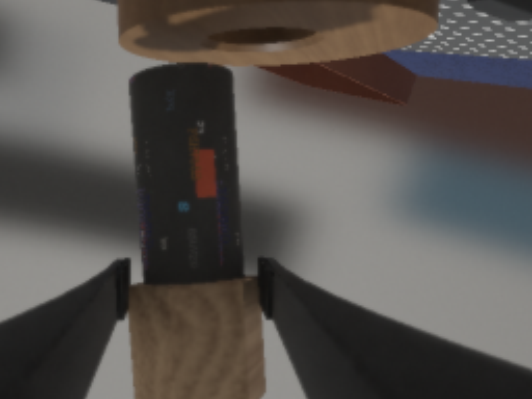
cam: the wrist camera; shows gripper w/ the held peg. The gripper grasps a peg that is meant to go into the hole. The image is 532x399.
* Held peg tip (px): [180, 79]
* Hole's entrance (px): [261, 41]
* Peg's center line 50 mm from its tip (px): [191, 245]
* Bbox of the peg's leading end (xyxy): [128, 62, 232, 94]
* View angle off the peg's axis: 73.9°
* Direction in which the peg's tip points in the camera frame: [-0.07, -0.99, -0.09]
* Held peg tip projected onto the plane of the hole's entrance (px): [180, 43]
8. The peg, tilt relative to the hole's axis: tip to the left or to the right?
Left
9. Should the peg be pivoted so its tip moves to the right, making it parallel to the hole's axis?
Yes
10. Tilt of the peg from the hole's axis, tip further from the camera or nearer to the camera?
Further
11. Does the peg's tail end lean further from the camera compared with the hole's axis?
No
